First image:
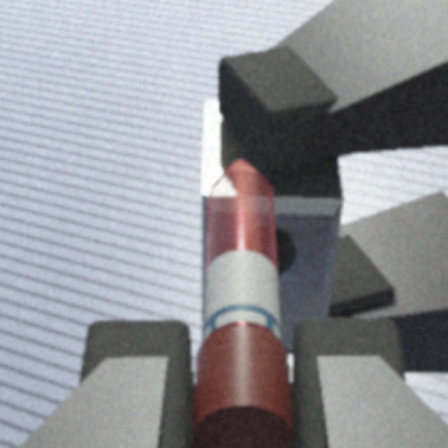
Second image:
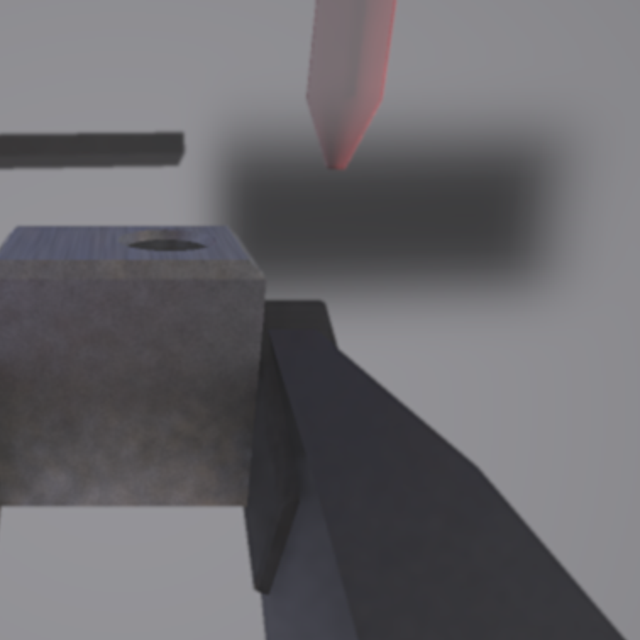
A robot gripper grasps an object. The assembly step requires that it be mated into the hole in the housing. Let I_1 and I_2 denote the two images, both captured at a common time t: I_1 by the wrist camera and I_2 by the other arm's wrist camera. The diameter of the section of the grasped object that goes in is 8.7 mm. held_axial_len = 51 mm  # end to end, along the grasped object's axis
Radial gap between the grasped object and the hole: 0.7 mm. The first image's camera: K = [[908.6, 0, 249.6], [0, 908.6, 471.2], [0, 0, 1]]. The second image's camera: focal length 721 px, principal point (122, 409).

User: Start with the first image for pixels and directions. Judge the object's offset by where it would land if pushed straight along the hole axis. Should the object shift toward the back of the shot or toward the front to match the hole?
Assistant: Toward the back
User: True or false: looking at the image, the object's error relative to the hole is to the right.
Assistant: False
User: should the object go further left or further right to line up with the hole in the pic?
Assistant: further right
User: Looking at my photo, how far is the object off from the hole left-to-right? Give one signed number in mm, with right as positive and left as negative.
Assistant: -3.4 mm
